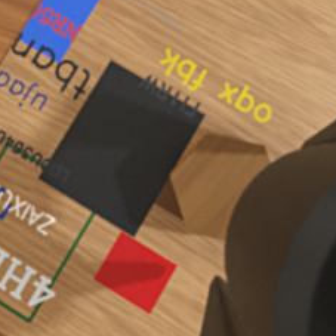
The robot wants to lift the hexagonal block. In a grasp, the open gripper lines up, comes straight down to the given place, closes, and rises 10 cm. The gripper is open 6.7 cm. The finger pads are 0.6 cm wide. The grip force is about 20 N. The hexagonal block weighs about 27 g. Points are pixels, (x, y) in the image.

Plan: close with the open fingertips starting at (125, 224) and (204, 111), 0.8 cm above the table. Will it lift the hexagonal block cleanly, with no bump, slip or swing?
No.
